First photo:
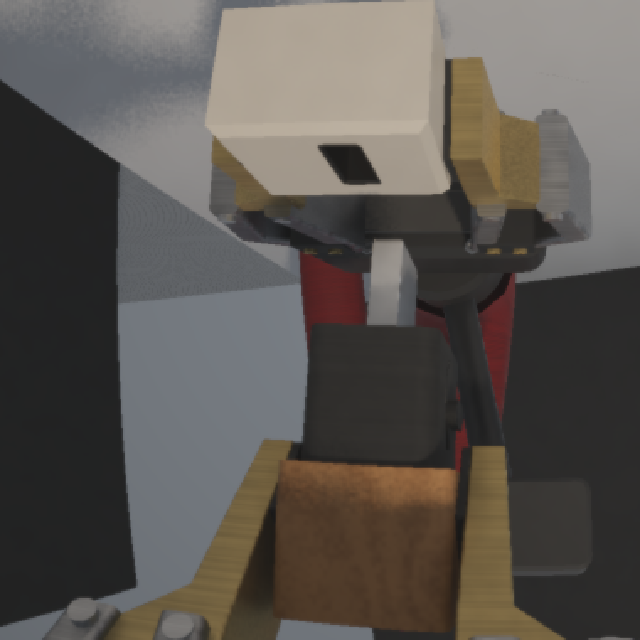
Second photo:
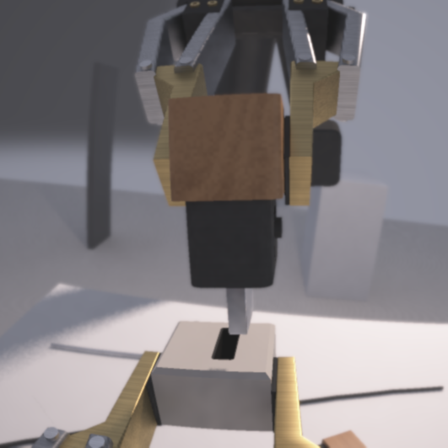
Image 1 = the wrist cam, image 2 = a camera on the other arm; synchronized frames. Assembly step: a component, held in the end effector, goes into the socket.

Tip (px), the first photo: (396,256)
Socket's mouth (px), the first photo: (351,165)
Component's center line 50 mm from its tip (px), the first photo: (383,525)
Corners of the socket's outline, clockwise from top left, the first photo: (320,145), (356,145), (378,183), (346,183)
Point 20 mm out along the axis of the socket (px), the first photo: (345,273)
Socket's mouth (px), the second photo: (227,342)
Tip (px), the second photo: (242,321)
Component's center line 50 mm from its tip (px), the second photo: (235,158)
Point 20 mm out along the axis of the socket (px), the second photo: (223,291)
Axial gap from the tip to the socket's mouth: 0.0144 m
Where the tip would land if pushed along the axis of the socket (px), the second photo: (244,359)
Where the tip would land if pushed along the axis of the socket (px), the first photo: (399,183)

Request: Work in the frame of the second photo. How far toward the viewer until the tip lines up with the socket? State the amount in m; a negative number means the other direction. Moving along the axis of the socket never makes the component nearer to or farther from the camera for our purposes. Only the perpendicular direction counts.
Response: -0.0116

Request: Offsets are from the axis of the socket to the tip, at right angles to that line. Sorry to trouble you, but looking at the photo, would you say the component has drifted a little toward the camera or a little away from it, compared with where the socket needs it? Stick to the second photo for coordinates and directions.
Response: toward

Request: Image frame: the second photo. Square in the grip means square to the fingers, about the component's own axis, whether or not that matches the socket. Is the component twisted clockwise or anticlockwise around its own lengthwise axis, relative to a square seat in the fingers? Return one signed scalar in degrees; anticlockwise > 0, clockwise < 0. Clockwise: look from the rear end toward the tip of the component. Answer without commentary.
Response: 0

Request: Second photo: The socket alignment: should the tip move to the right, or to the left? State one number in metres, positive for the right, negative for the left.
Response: -0.0055

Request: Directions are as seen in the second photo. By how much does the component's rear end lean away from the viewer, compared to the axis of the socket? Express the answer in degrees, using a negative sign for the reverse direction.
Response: 5

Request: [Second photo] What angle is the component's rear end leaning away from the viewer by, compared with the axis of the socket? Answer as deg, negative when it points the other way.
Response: 5
